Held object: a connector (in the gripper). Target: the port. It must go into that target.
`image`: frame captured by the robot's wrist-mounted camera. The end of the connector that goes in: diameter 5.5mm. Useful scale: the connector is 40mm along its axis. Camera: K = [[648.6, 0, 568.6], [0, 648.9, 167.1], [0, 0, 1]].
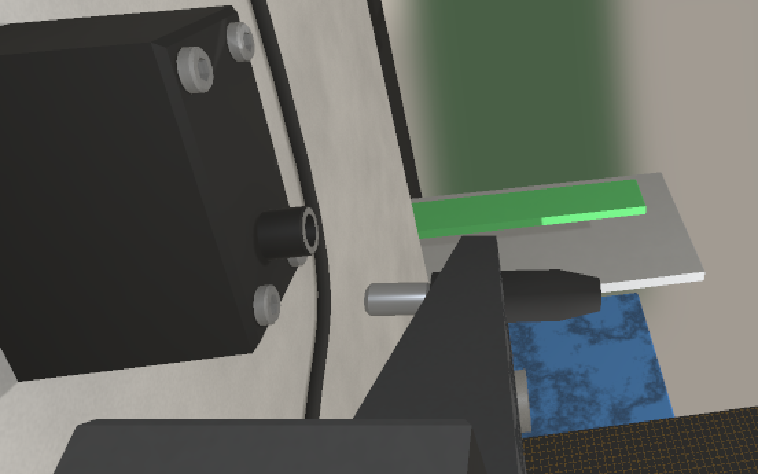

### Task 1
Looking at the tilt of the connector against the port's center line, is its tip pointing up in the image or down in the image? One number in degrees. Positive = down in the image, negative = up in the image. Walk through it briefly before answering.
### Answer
Tip at (366, 299)
30 mm back along its center line: (543, 295)
If it were straight, that would be at (542, 279)
The difference has a component of 16.8 px down in the image
At about 5.85 px/mm, that's 16.8 / 5.85 = 2.9 mm
Its back end leans asin(2.9 / 30) = 6° that way, so its tip points up in the image
=> -6

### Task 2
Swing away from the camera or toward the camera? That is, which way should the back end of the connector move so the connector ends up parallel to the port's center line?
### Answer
Toward

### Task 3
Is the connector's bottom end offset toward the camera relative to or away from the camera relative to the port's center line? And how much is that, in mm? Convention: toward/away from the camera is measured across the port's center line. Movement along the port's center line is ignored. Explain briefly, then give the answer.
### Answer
Tip at (366, 299), port at (310, 230)
Gap along the axis ≈ 10.6 mm
Pushed straight in, it lands at (302, 307)
Its miss has a component of 13.1 px toward the camera
Scale that way ≈ 1.94 px/mm
Offset = 13.1 / 1.94 = 6.8 mm
=> 6.8 mm toward

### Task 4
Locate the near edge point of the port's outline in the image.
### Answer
(304, 230)

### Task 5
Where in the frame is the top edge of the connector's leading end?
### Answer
(366, 288)

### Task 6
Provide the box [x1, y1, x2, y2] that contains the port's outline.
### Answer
[304, 213, 316, 247]

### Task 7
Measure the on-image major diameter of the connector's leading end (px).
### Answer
23

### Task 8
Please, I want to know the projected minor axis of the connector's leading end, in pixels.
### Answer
5

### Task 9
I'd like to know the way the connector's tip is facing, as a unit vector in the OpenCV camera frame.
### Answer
[-1.00, 0.01, -0.09]

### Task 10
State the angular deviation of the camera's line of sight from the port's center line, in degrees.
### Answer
72

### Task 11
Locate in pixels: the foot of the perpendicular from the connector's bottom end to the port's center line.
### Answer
(369, 223)

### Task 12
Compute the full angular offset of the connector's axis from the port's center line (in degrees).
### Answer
6

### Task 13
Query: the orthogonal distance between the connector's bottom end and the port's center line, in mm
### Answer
14.7
